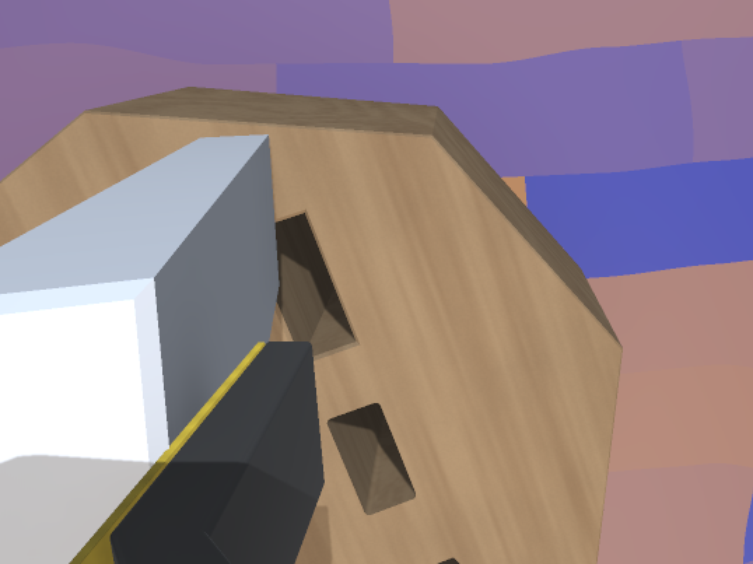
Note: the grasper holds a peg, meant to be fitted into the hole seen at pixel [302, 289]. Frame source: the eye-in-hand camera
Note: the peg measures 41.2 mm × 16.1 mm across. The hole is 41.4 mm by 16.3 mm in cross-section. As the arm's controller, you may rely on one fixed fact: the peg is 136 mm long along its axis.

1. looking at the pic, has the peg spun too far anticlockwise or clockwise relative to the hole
clockwise
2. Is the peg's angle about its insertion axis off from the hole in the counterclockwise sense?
No.
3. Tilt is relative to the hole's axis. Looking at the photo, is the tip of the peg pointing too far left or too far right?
It's pointing too far left.
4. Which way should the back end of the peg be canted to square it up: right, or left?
It should be canted left.
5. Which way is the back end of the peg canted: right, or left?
It's canted right.
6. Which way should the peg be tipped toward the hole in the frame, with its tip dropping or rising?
rising
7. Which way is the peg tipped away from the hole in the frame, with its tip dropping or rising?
dropping
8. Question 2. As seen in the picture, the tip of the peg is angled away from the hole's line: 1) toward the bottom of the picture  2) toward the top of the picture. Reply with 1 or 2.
1
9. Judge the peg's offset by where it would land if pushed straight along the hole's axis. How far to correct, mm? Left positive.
-12 mm
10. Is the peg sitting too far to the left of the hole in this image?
Yes
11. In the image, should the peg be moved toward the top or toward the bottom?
Bottom
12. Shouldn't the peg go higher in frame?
No
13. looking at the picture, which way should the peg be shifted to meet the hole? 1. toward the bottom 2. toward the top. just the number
1
